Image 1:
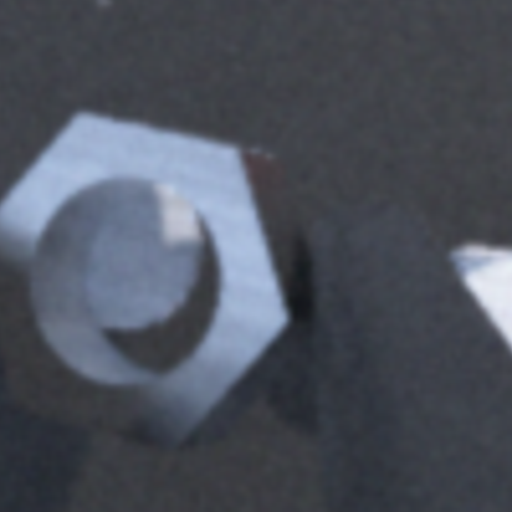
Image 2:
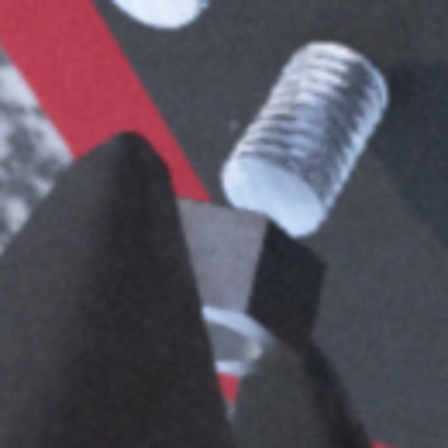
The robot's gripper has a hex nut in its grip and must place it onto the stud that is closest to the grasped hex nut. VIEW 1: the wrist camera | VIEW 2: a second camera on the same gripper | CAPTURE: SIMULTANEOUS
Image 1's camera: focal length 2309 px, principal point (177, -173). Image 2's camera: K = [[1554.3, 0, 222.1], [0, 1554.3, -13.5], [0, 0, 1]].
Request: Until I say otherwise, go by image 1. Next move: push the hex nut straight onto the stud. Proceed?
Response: Not yet. Swing the hex nut's rear end 19.6 deg right, pivoting on its leading end. Move the hex nut 3.2 mm left and 1.5 mm up in the image. Then guide it straight on.

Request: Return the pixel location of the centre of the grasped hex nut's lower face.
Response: (176, 278)

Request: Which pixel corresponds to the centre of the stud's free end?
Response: (121, 248)

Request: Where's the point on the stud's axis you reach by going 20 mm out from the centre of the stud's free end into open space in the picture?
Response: (116, 258)

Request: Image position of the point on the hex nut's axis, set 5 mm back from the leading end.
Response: (146, 279)

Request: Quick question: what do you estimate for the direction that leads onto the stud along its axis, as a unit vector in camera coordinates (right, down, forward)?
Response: [-0.01, 0.15, 0.99]

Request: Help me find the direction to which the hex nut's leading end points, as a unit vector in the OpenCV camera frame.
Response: [0.33, 0.18, 0.93]

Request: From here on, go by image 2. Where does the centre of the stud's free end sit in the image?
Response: (270, 198)

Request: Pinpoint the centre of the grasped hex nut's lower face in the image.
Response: (218, 239)

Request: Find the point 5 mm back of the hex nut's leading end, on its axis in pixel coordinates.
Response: (204, 295)

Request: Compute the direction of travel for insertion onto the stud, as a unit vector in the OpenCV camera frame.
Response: [0.44, -0.62, 0.65]

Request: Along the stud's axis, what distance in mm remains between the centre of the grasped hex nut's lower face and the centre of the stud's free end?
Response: 8.3 mm

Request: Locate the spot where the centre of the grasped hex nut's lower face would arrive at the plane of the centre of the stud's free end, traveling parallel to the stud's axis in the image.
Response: (260, 169)

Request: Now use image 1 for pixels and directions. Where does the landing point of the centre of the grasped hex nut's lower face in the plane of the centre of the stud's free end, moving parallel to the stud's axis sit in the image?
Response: (175, 273)

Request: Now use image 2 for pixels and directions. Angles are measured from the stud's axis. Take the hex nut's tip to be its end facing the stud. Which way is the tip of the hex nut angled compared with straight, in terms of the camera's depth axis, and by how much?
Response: Toward the camera, 11.9°

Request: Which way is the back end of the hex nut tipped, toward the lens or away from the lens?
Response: Away from the lens

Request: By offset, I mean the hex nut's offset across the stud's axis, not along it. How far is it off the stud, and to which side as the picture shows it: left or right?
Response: 2.0 mm to the left

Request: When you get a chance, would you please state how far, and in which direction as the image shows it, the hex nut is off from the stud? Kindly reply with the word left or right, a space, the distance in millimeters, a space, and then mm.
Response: left 2.0 mm
